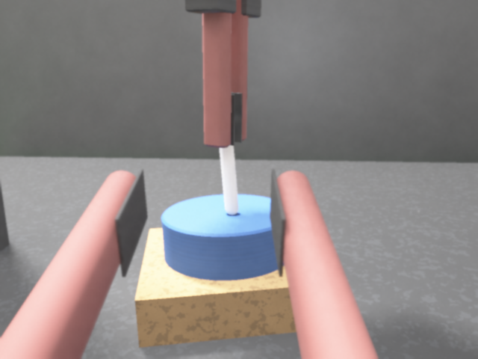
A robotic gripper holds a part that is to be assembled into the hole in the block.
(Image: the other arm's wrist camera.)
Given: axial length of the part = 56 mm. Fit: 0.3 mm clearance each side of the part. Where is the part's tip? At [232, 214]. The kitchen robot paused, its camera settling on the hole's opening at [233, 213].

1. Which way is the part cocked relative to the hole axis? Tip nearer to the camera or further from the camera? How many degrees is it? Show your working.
If it were straight, the part would be seen about 72° from end-on
It's seen about 79° from end-on
Its rear end leans 79 - 72 = 7° further from the camera, so its tip points nearer to the camera
So: nearer, 7°
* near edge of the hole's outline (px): [233, 215]
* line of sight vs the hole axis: 72°
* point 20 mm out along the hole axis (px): [232, 182]
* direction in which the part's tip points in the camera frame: [0.09, 0.99, 0.11]
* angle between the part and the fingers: 12°
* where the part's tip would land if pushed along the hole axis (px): [232, 215]
